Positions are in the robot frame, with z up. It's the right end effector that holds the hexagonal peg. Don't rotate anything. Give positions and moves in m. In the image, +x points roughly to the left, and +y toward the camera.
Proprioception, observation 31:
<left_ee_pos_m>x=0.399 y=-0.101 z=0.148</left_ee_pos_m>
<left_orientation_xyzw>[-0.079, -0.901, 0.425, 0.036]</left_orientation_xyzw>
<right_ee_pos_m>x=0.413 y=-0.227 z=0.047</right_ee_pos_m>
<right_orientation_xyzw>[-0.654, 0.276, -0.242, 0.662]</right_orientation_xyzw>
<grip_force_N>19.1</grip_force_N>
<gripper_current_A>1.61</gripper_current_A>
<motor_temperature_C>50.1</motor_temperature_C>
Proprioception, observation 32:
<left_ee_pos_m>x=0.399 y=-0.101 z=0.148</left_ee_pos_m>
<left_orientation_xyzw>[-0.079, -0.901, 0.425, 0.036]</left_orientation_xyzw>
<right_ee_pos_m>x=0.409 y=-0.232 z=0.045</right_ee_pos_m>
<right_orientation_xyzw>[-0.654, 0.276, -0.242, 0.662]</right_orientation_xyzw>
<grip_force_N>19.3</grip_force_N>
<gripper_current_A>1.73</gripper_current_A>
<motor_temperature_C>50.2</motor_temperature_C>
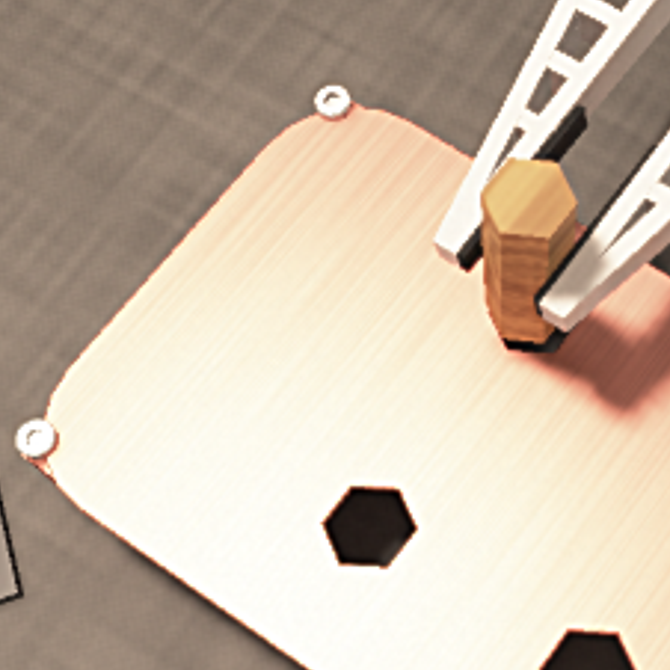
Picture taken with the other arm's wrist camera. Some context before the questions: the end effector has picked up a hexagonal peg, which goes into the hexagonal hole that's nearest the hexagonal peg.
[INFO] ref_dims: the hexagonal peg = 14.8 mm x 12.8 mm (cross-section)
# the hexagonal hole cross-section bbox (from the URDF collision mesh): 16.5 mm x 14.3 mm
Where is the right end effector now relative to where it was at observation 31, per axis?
x=-0.004 y=-0.005 z=-0.002
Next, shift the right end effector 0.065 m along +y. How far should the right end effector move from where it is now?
x=0.000 y=0.065 z=0.000
